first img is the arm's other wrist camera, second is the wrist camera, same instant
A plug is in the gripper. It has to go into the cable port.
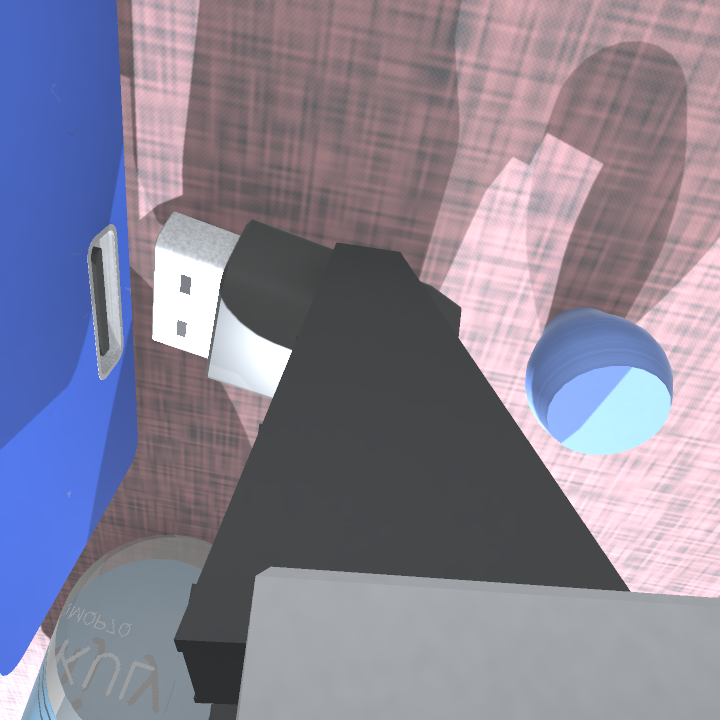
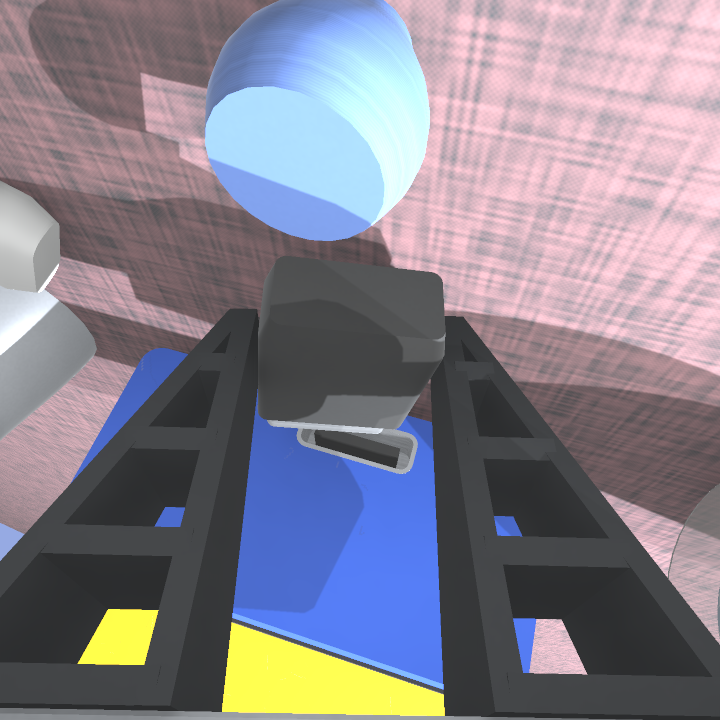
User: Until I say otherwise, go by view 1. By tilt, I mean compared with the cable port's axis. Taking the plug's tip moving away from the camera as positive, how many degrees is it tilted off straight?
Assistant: -5°
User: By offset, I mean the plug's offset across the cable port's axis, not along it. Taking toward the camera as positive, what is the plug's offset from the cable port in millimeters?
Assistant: 4 mm
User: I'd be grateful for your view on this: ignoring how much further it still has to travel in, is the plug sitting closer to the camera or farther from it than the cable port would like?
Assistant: closer
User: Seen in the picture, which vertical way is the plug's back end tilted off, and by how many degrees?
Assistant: Down, 7°
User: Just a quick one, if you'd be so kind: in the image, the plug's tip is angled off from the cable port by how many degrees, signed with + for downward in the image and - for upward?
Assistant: -7°
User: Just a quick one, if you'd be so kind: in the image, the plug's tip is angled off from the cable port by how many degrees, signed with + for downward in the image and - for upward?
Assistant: -7°
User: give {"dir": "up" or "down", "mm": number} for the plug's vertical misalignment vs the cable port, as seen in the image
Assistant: {"dir": "up", "mm": 6}
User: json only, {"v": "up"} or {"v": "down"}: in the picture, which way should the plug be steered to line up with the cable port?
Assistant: {"v": "down"}
